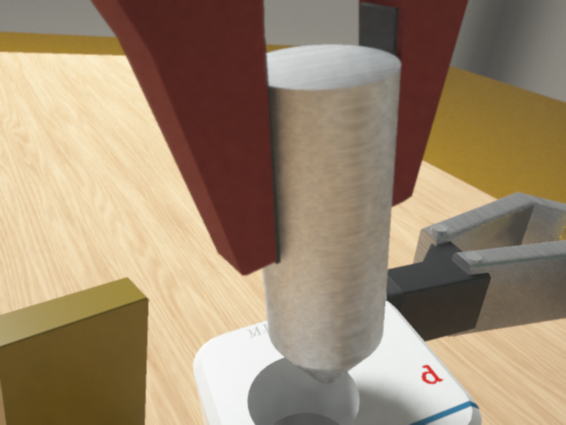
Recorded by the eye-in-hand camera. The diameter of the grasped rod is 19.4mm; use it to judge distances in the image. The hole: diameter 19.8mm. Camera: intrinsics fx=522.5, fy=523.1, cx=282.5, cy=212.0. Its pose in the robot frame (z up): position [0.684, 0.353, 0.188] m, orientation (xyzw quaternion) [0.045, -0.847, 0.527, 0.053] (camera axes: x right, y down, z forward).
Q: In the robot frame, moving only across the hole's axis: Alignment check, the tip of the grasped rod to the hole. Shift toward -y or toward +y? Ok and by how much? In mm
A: 3 mm +y
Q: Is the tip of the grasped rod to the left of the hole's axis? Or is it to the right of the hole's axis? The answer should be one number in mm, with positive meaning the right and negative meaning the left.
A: +4
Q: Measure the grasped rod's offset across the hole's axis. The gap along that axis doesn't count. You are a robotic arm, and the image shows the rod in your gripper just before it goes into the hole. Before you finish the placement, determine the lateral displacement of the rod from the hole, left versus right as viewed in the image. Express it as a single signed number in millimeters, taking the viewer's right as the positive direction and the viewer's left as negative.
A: +4 mm
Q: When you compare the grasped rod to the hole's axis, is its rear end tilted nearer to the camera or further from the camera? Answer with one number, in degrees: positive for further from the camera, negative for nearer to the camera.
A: 0
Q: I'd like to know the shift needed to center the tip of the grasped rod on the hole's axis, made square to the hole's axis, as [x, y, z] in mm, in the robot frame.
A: [4.1, 3.1, -1.1]
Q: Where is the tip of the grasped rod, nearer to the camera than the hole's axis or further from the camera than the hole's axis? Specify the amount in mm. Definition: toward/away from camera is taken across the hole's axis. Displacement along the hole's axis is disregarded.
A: 3 mm further
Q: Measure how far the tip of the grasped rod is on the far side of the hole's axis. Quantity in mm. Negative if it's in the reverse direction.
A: +3
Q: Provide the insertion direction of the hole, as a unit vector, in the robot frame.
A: [-0.19, -0.09, -0.98]
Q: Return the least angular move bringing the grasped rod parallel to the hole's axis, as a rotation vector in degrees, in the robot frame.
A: [0, 0, 0]
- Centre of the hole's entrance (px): (303, 396)
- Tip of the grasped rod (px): (325, 372)
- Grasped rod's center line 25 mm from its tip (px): (324, 260)
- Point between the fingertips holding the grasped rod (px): (321, 227)
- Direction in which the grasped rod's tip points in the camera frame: [0.05, 0.85, 0.52]
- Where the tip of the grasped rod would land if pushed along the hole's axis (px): (325, 381)
